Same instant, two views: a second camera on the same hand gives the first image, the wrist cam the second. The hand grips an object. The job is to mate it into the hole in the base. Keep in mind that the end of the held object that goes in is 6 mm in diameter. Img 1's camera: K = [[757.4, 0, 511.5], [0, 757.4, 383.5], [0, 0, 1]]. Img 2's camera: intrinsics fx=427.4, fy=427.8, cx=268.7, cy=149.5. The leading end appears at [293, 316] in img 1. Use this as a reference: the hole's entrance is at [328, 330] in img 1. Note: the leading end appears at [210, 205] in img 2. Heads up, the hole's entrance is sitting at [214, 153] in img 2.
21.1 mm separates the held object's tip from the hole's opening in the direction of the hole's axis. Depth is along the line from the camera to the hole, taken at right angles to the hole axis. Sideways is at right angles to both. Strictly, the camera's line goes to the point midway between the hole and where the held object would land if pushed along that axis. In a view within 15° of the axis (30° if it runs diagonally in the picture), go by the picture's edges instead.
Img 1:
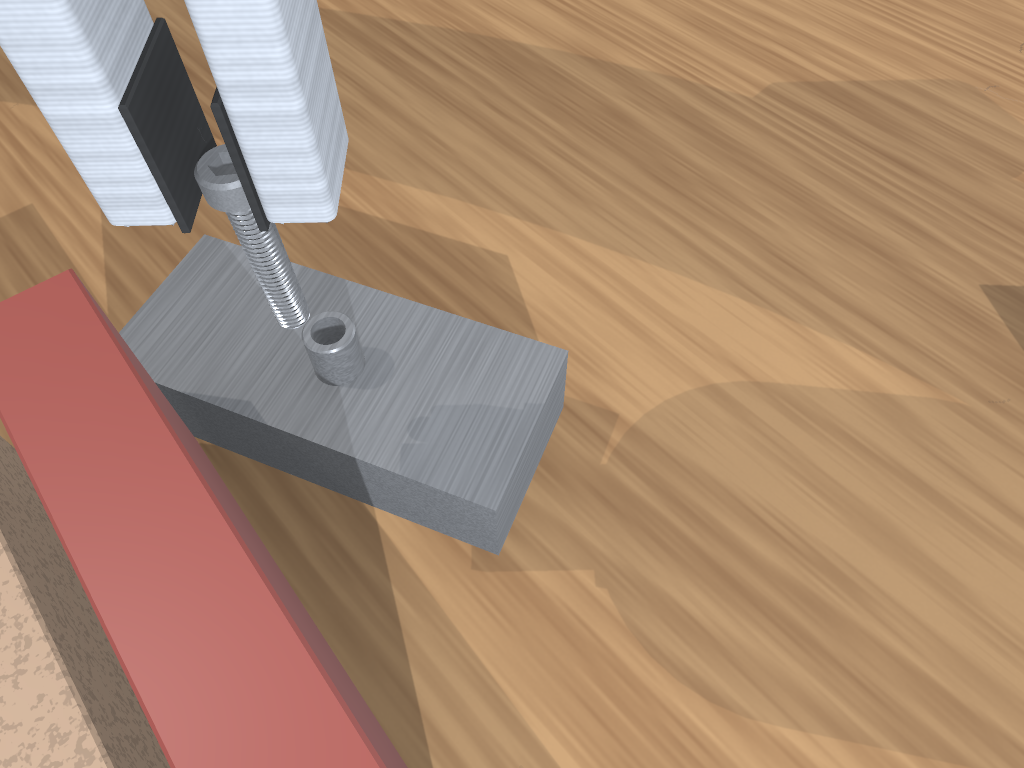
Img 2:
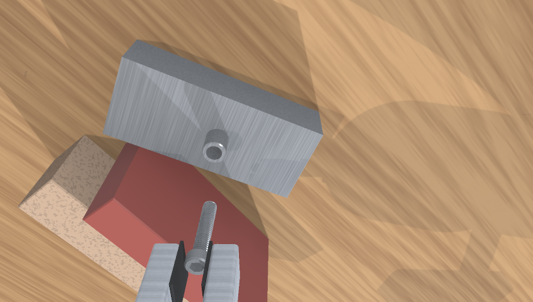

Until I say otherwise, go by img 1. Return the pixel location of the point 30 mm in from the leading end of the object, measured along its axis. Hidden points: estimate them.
[236, 184]
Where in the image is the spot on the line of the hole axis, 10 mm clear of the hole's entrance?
[317, 299]
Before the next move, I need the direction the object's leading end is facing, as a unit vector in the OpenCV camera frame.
[0.02, 0.54, 0.84]
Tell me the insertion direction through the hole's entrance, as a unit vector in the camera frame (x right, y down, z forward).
[0.01, 0.55, 0.83]
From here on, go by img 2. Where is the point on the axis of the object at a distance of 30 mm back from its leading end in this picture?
[198, 259]
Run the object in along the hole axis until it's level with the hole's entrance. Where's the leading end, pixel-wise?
[216, 176]
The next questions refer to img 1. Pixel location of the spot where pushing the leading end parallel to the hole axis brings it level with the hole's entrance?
[320, 384]
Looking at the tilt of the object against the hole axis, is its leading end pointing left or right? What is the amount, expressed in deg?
right, 1°
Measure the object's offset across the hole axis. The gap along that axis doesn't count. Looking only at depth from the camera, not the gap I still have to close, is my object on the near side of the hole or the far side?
It's on the near side.
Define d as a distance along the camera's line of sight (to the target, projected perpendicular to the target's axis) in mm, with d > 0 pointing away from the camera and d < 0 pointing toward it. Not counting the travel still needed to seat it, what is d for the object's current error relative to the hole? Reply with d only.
-12.2
